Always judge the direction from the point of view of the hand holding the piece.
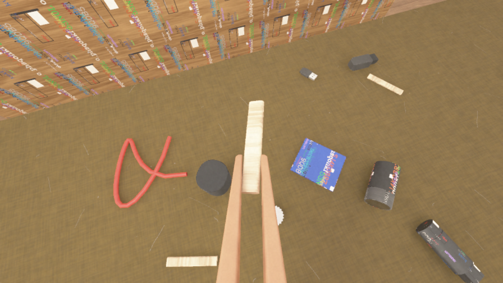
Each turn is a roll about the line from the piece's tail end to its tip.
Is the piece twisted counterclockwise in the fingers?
yes
